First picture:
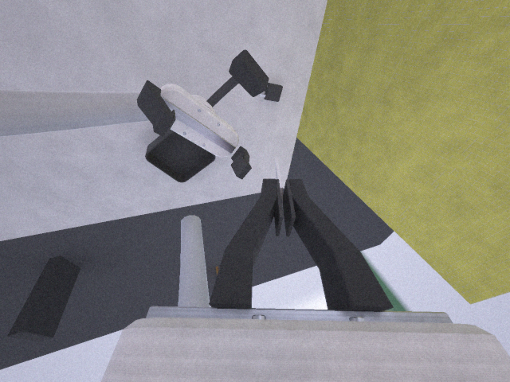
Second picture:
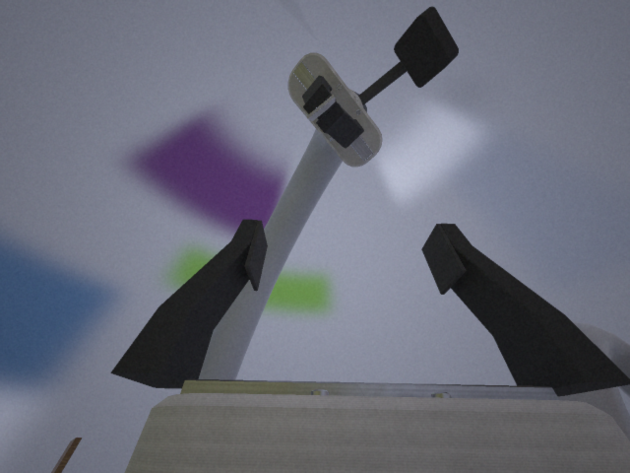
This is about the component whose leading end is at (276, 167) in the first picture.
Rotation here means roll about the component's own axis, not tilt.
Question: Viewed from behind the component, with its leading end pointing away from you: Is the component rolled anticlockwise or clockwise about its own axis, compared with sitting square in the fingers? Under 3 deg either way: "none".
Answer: anticlockwise
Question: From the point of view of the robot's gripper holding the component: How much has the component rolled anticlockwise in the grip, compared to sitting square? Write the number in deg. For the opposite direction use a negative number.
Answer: 8
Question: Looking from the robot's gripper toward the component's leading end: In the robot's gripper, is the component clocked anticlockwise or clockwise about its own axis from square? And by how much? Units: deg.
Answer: anticlockwise, 8 deg
